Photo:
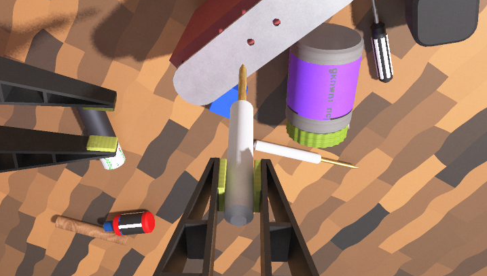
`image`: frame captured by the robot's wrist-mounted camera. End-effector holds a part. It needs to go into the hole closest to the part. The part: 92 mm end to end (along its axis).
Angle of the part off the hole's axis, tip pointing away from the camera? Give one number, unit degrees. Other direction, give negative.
-1

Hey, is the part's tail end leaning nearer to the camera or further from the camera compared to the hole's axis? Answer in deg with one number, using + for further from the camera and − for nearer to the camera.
1

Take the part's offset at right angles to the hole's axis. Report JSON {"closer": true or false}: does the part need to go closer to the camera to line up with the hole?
{"closer": false}

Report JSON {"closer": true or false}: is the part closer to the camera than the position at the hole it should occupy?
{"closer": true}

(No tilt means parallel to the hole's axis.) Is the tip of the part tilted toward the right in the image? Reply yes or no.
no

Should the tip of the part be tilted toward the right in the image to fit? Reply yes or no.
yes

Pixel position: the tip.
(243, 64)

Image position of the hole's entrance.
(250, 42)

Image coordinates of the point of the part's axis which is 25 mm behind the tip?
(242, 94)

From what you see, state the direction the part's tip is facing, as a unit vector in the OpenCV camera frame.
[0.03, -0.63, 0.77]

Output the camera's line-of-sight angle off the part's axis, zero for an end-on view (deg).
28

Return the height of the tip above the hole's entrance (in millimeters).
36.9

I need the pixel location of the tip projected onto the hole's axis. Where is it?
(242, 76)

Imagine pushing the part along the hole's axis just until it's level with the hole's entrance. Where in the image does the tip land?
(250, 31)
